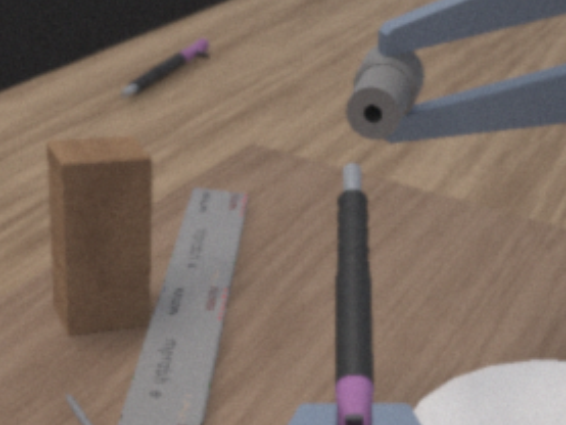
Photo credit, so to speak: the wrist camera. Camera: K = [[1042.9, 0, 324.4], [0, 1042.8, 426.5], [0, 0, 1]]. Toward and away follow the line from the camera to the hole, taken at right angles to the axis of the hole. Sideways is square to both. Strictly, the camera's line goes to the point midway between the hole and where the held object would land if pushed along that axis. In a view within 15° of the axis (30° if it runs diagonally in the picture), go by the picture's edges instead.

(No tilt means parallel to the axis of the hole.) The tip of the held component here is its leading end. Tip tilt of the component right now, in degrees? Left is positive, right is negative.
+15°

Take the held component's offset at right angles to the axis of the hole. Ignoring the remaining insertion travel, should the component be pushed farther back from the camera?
No.

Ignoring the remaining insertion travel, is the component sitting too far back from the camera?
Yes.
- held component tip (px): x=352, y=170
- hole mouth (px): x=372, y=113
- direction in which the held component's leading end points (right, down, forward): [0.01, -0.75, 0.66]
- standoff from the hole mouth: 20 mm
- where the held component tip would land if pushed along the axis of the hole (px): x=372, y=129
